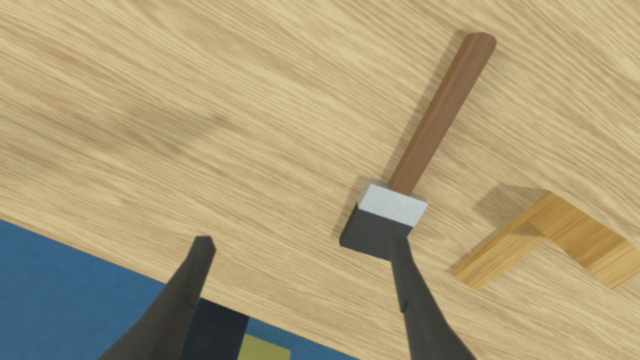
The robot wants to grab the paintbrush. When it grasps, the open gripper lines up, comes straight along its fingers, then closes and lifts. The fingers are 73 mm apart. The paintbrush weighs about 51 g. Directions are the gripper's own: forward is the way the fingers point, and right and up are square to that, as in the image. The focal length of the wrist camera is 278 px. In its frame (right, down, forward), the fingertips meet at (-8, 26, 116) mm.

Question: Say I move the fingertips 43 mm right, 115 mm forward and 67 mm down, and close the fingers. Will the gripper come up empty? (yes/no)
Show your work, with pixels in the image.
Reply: Open fingertips: (322, 183) and (405, 183)
Their height above the table: 2 mm
Way in: a finger hits the paintbrush at (410, 196).
Answer: yes

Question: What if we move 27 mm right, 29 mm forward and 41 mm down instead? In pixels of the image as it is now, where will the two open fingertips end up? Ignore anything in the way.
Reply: (291, 245) and (415, 246)

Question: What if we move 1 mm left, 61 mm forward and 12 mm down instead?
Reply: (248, 172) and (367, 172)

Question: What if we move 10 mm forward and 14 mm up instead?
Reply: (213, 203) and (390, 204)

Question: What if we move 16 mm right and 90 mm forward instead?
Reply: (279, 131) and (390, 131)

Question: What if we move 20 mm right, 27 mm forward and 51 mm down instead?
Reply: (282, 257) and (402, 258)

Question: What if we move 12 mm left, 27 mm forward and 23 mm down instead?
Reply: (218, 227) and (352, 229)

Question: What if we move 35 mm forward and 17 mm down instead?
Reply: (241, 208) and (374, 209)

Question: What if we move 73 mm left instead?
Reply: (45, 240) and (215, 242)
